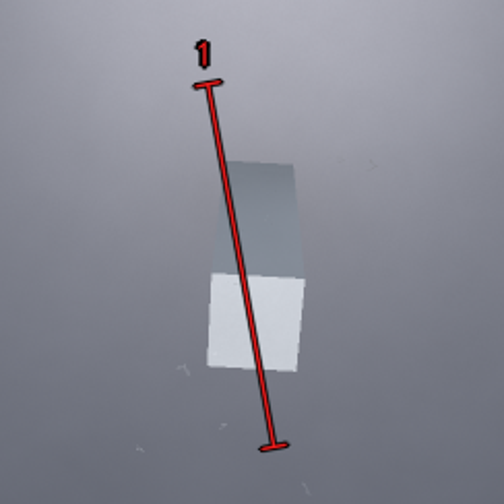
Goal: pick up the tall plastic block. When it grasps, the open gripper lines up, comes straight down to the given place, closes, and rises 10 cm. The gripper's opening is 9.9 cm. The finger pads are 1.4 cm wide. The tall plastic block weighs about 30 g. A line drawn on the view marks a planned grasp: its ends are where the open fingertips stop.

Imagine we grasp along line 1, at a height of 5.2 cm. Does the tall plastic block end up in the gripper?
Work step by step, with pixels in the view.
Open fingertips: [207, 84] and [273, 446]
Way in: clear.
The fingers overlap it by 1.9 cm from their tips.
Width at the pads: 2.5 cm
Once gripped, the pads press on it about 5° from head-on.
Weight: about 30 g
Center of mass: [255, 252], 0.4 cm horizontally from the middle of where it's gripped
The pads can hold that.
Answer: Yes.
